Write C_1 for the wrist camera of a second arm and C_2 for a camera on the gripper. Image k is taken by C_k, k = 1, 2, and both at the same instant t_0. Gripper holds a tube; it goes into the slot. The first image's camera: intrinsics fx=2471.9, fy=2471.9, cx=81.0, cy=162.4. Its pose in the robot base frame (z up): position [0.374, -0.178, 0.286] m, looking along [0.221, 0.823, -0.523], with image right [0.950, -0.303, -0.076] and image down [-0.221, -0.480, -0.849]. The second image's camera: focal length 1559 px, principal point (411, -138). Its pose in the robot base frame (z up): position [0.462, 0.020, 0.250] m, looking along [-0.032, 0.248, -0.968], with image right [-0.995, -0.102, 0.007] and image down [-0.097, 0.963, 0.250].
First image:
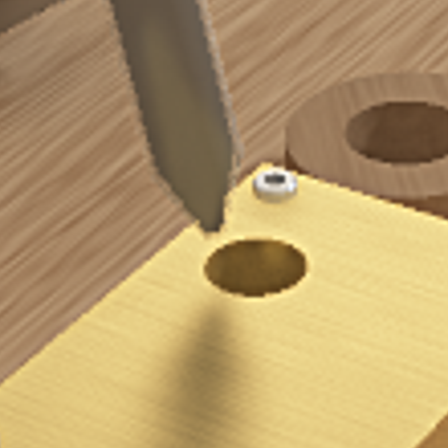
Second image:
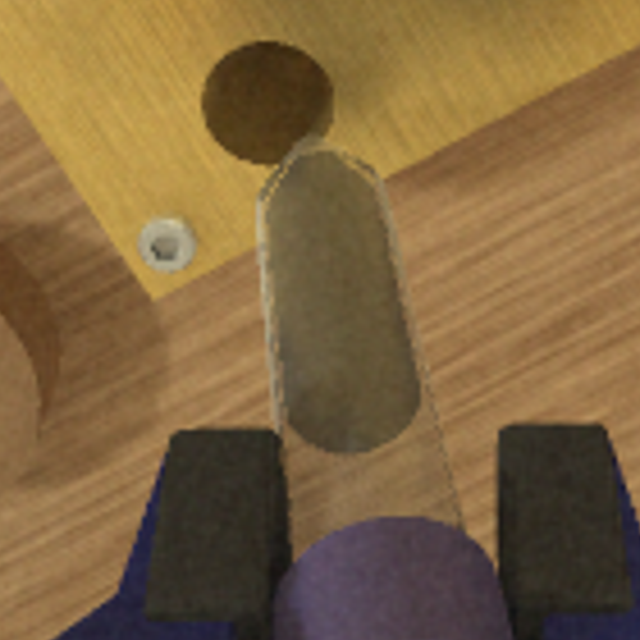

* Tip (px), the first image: (213, 233)
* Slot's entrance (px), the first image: (255, 266)
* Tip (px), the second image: (312, 148)
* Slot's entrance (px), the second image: (268, 104)
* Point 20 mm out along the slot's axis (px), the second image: (251, 188)
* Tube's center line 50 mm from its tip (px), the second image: (368, 494)
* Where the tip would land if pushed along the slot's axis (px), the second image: (315, 124)
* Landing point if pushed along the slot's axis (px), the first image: (215, 268)
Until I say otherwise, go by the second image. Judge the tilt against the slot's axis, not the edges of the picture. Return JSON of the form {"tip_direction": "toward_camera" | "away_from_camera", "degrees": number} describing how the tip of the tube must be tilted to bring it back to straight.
{"tip_direction": "away_from_camera", "degrees": 4}
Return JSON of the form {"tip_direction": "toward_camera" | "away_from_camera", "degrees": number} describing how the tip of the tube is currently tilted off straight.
{"tip_direction": "toward_camera", "degrees": 4}
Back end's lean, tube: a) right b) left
a
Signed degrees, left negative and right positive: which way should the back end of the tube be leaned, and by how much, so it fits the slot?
-9°
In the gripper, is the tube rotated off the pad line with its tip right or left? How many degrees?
Left, 8 degrees
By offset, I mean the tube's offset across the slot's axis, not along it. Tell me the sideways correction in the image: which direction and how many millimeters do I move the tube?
Left, 5.3 mm
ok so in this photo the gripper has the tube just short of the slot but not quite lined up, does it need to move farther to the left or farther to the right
farther to the left
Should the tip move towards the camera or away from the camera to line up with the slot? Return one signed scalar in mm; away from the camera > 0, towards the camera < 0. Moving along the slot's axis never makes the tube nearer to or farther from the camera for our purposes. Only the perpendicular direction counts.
-1.5
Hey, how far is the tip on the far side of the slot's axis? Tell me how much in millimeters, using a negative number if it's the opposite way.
1.5
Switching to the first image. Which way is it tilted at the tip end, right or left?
right
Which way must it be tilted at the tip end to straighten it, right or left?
left
